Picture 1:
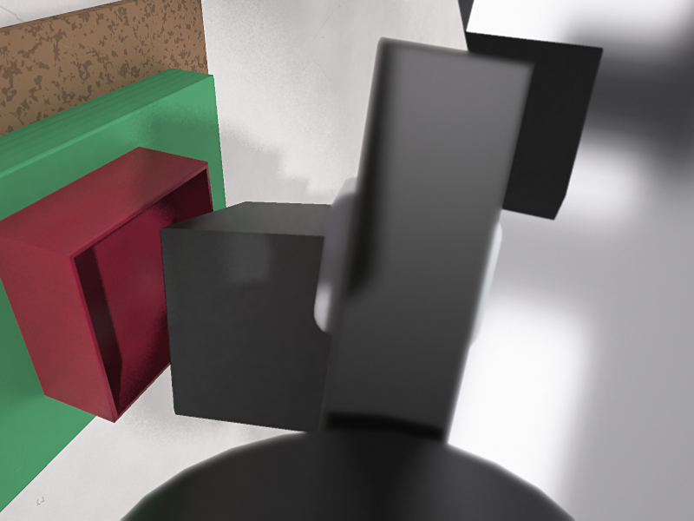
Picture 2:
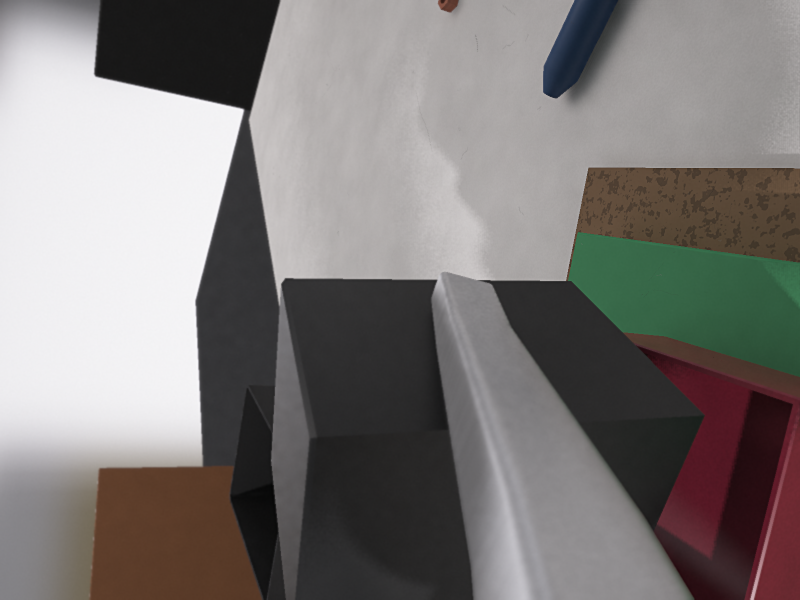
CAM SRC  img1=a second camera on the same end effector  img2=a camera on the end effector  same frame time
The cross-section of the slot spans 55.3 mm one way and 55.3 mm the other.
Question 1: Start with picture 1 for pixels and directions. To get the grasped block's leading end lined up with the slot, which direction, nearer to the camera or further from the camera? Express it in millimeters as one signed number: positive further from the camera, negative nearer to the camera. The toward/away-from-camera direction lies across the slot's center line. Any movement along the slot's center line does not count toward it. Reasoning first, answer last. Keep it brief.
Picture 1: leading end at (211, 296), slot at (163, 287)
Picture 2: leading end at (597, 432), slot at (651, 479)
Let g be the gap along the axis, d the offset away from picture 1's camera, and s the offset downward in picture 1
s ≈ -1.7 mm
In picture 1 it looks 14.6 mm out along the axis: 0.83 g + 0.55 d = 14.6
In picture 2 it looks -11.1 mm across the axis (down is positive): -0.94 d - 0.35 s = -11.1
Solving: g = 9.3 mm, d = 12.4 mm
Answer: -12.4
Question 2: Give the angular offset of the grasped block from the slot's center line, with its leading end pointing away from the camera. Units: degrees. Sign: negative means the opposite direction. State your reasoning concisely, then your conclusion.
Leading end at (211, 296)
30 mm back along its center line: (301, 303)
If it were straight, that would be at (296, 322)
The difference has a component of 0.8 px further from the camera
At about 1.15 px/mm, that's 0.8 / 1.15 = 0.7 mm
Its rear end leans asin(0.7 / 30) = 1° that way, so its leading end points nearer to the camera
Answer: -1
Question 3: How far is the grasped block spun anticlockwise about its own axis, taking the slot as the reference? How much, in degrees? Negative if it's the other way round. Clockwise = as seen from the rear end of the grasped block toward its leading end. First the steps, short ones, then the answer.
Across its leading end, its midline runs from (206, 215) to (215, 372)
Matched to the slot, that would run from (193, 224) to (227, 358)
So it's rolled about 19° clockwise
Answer: -19
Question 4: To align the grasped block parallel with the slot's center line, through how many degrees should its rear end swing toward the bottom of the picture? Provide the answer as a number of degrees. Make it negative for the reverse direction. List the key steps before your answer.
Leading end at (211, 296)
30 mm back along its center line: (301, 303)
If it were straight, that would be at (296, 322)
The difference has a component of 19.0 px toward the top of the picture
At about 3.32 px/mm, that's 19.0 / 3.32 = 5.7 mm
Its rear end leans asin(5.7 / 30) = 11° that way, so its leading end points toward the bottom of the picture
Answer: 11
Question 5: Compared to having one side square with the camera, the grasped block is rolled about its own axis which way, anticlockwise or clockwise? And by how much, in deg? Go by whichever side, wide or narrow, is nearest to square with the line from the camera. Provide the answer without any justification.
19 degrees anticlockwise
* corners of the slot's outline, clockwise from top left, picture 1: (73, 257), (206, 168), (222, 307), (118, 416)
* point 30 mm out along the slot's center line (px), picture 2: (548, 483)
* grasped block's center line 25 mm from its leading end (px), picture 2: (501, 438)
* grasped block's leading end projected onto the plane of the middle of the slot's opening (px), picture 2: (627, 433)
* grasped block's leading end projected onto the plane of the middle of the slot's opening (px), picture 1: (186, 289)
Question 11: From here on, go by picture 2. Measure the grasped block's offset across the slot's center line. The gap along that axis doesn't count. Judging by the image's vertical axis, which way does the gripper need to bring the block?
Down
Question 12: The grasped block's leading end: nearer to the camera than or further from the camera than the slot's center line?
further
